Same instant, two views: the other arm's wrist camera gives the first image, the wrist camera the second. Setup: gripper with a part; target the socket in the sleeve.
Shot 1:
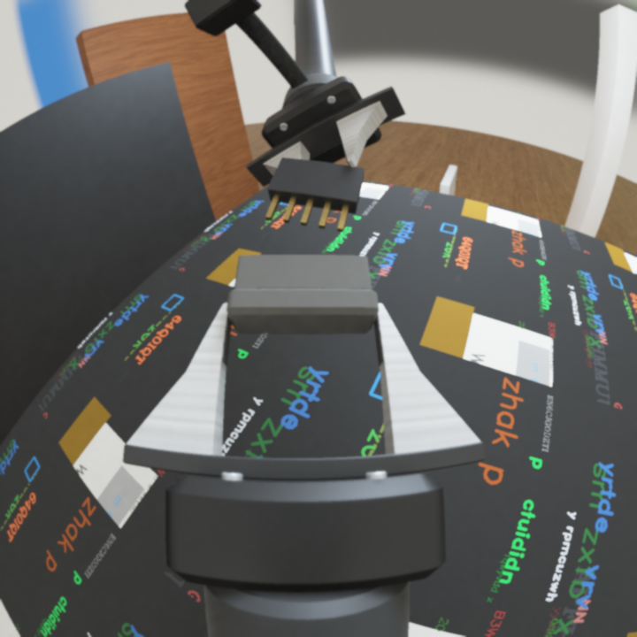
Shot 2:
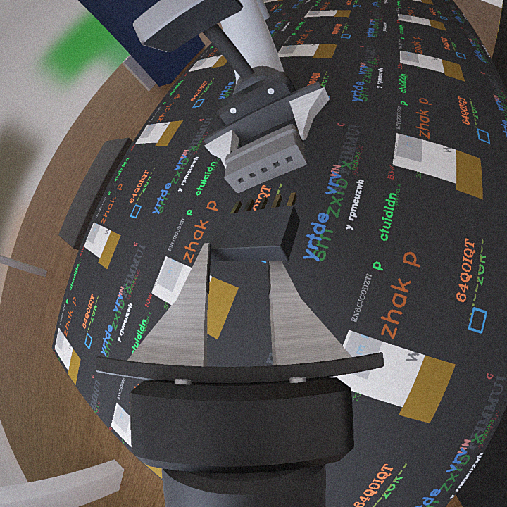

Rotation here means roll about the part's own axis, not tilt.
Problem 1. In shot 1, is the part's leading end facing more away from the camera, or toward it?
Toward
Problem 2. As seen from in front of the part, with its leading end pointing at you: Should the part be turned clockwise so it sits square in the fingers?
No
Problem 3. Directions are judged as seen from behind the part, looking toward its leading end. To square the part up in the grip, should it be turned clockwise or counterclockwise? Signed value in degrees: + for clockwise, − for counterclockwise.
30
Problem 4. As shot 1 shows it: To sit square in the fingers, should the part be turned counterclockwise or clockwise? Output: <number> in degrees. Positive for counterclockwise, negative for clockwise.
30
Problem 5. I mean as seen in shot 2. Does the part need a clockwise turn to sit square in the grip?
Yes
